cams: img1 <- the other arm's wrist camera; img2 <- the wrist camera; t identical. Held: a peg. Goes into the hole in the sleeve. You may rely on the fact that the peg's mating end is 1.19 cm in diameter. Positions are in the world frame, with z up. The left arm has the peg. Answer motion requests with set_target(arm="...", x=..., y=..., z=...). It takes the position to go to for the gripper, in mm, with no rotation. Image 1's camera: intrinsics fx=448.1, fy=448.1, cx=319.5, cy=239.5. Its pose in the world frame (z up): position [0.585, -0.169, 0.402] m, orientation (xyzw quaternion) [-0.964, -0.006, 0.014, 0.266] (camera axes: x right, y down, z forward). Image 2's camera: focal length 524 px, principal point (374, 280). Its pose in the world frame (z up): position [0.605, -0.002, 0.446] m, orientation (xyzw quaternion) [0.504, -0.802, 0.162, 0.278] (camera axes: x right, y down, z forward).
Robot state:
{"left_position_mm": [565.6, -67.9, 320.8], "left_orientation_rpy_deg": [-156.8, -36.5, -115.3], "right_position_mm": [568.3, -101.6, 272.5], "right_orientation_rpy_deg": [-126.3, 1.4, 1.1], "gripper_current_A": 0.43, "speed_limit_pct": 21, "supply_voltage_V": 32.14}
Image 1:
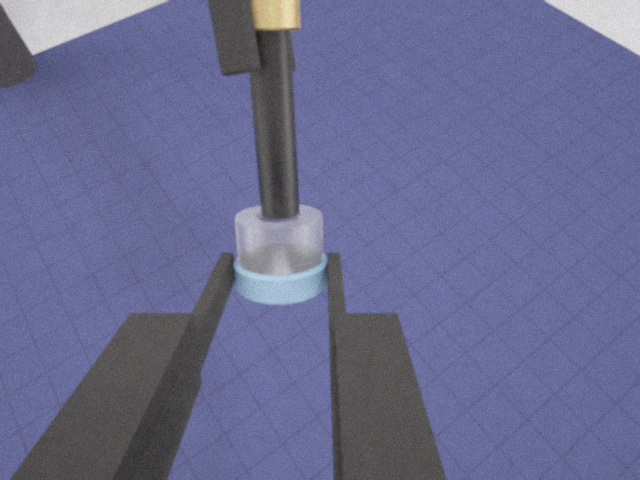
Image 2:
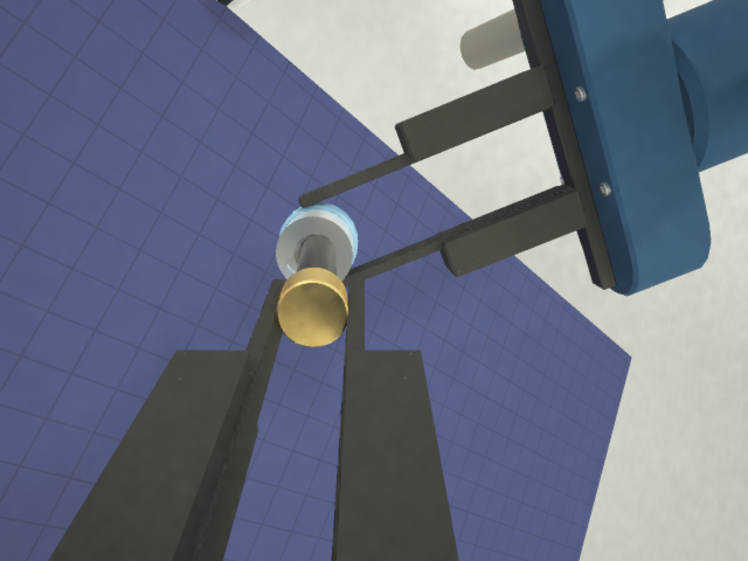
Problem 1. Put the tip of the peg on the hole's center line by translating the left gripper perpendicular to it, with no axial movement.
set_target(arm="left", x=564.8, y=-66.2, z=319.4)
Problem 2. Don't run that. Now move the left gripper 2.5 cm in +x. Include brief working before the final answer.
Now at [565.6, -67.9, 320.8]
Move by [25.0, 0.0, 0.0]
x: 565.6 + 25.0 = 590.6
y: -67.9 + 0.0 = -67.9
z: 320.8 + 0.0 = 320.8
Answer: set_target(arm="left", x=590.6, y=-67.9, z=320.8)
